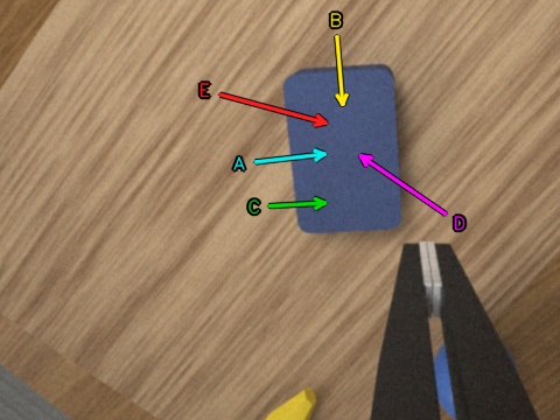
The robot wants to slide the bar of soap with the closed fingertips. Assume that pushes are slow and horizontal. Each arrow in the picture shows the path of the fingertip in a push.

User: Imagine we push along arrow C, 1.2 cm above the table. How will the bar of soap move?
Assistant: It slides, and turns counterclockwise by about 20° (seen from above).
